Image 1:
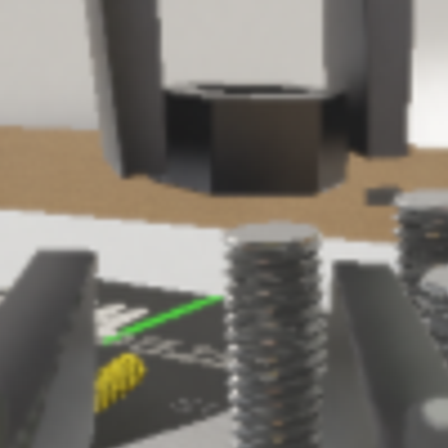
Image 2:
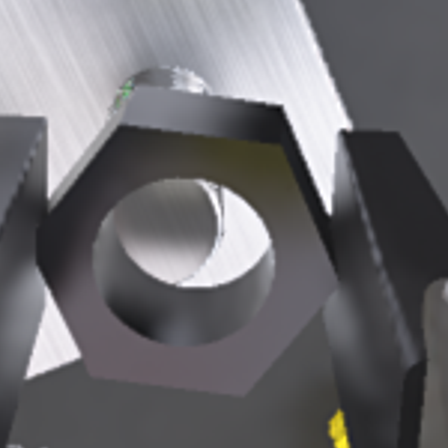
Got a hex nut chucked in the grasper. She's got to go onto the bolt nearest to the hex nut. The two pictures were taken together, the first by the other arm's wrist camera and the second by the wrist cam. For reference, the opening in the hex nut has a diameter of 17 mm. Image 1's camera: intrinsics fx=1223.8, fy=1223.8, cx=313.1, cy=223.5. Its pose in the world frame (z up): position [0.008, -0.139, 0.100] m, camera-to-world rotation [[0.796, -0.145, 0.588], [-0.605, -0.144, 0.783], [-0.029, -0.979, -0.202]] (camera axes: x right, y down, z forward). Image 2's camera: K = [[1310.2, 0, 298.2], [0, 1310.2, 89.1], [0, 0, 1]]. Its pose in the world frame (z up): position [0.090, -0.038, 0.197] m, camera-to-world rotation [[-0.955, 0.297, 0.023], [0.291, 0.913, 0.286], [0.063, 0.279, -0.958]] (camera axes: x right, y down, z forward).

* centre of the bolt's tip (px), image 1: (272, 232)
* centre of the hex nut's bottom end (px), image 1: (249, 181)
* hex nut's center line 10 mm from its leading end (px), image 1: (251, 114)
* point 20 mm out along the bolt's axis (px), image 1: (267, 102)
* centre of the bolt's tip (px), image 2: (153, 226)
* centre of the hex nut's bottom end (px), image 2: (194, 211)
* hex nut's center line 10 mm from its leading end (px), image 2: (186, 249)
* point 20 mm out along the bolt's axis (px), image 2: (144, 305)
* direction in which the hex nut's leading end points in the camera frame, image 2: [0.00, -0.27, 0.96]
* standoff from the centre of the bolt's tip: 0.0090 m
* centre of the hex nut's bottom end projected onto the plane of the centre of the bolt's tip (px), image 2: (195, 181)
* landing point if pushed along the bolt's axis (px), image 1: (252, 241)

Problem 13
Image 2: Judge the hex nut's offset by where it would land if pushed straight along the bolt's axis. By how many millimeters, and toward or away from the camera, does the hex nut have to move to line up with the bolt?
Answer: 5.6 mm away from the camera.

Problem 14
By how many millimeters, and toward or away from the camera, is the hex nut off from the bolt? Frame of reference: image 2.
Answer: 5.6 mm toward the camera.

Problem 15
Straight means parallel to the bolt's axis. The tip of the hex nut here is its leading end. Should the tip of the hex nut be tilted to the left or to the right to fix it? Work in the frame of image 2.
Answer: The tip should be tilted to the left.

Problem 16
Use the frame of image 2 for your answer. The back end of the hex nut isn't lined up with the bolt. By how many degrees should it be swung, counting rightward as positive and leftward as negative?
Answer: +4°

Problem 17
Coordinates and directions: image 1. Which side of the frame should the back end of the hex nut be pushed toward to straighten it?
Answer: Left

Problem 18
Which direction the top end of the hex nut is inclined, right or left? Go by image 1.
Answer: It is inclined to the right.
